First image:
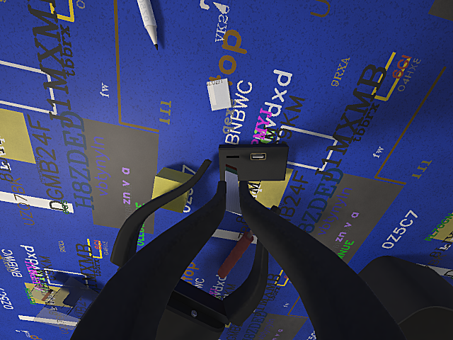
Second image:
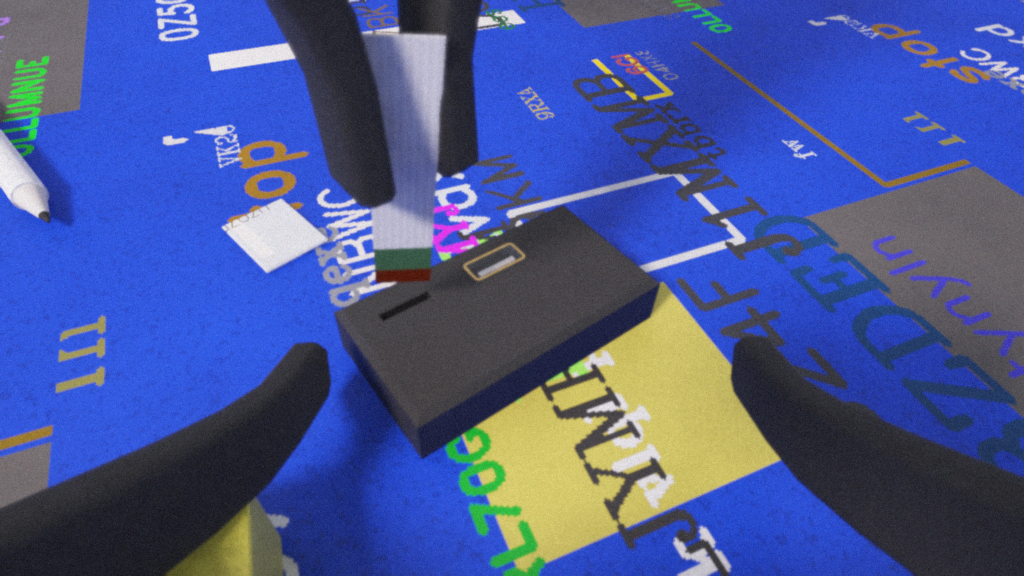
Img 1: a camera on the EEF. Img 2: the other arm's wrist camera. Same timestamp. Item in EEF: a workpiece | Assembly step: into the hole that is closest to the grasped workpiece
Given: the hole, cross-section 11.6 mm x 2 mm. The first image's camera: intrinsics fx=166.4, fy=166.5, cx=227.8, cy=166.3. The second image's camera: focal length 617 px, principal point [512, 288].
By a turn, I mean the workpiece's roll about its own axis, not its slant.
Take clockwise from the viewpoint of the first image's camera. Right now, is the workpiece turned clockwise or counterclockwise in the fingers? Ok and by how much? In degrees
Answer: clockwise, 26.8°
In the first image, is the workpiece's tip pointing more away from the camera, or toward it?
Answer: away
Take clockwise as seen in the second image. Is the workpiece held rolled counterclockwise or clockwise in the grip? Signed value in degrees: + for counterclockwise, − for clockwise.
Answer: -26.8
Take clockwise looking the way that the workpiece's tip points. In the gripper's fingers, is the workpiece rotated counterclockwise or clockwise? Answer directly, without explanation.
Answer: clockwise
